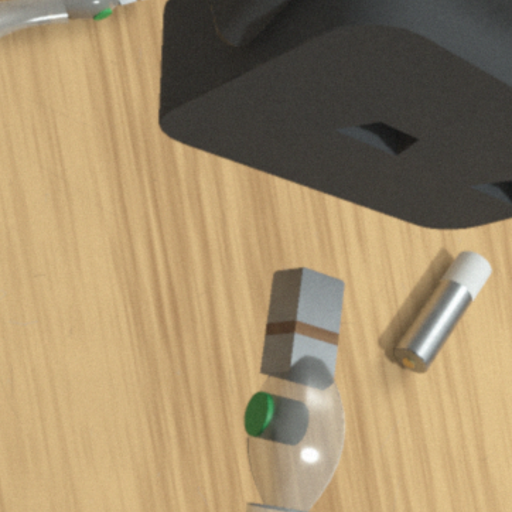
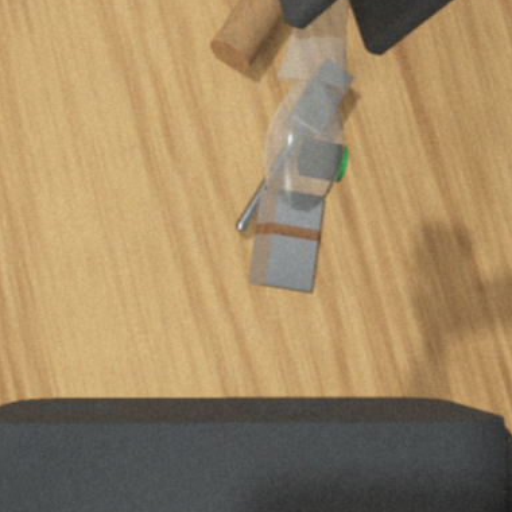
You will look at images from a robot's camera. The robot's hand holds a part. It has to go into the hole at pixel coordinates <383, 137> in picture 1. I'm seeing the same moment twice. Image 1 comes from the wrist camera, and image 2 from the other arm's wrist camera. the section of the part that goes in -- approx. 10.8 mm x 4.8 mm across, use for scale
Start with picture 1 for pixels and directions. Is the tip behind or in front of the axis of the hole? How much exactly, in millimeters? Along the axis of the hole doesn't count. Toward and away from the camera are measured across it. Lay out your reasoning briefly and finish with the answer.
Picture 1: tip at x=314, y=277, hole at x=383, y=137
Picture 2: tip at x=284, y=288, hole at x=292, y=407
Let g be the gap along the axis, d the offset away from picture 1's camera, and s the offset to the right in picture 1
s ≈ -9.2 mm
In picture 1 it looks 19.1 mm out along the axis: 0.92 g + 0.39 d + 0.02 s = 19.1
In picture 2 it looks -1.1 mm across the axis (right is positive): -0.77 d - 0.64 s = -1.1
Solving: g = 17.1 mm, d = 9.1 mm
So: behind, 9.1 mm

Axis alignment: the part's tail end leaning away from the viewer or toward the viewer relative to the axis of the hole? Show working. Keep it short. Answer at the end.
If it were straight, the part would be seen about 76° from end-on
It's seen about 70° from end-on
Its tail end leans 76 - 70 = 6° toward the viewer, so its tip points away from the viewer
So: toward

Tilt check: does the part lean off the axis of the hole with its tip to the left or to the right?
right

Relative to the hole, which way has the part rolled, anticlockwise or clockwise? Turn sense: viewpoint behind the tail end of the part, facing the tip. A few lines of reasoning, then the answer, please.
Across its tip, its midline runs from x=285, y=267 to x=343, y=287
Matched to the hole, that would run from x=289, y=266 to x=338, y=288
So it's rolled about 11° anticlockwise
So: anticlockwise

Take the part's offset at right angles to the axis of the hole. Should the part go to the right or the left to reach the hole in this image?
The right

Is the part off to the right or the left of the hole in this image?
The left
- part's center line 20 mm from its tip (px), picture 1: x=297, y=415
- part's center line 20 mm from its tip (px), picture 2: x=301, y=163
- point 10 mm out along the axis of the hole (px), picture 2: x=291, y=334
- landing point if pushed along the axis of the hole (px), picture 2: x=284, y=400
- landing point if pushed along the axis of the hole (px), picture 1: x=316, y=162
